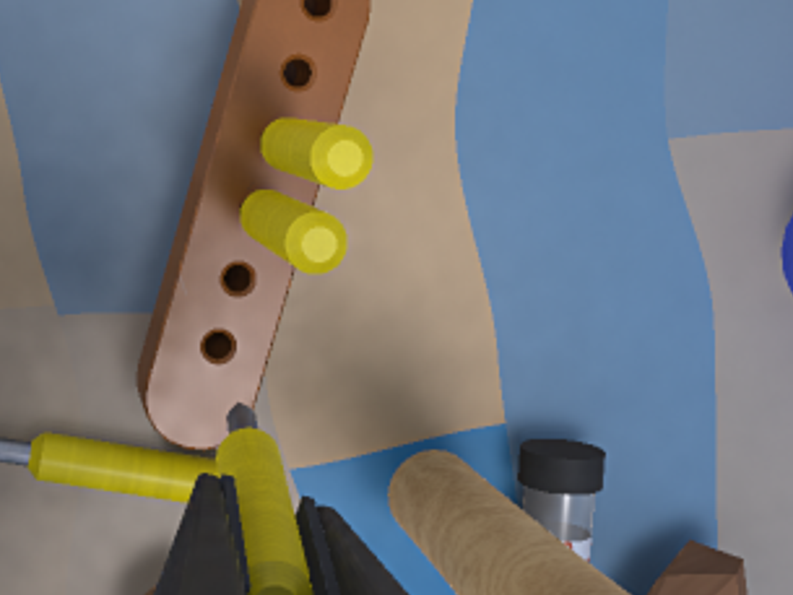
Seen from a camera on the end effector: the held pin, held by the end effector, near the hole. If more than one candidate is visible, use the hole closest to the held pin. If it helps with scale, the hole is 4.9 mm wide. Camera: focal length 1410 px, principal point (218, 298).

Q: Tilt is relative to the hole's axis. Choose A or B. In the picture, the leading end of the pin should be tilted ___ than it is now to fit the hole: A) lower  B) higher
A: A

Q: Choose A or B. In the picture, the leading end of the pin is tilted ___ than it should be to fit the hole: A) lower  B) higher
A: B

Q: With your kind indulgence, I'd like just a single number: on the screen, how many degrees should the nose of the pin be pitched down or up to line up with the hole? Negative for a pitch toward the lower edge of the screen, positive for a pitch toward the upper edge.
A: -6.8°

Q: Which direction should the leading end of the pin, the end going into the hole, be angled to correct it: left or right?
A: left

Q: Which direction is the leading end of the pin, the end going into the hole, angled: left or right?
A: right

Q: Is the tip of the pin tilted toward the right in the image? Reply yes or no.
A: yes

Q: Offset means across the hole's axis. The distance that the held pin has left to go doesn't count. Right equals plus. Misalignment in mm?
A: -1.2 mm

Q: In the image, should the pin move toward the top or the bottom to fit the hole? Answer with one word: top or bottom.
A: top

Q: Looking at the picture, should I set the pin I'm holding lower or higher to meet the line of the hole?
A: higher
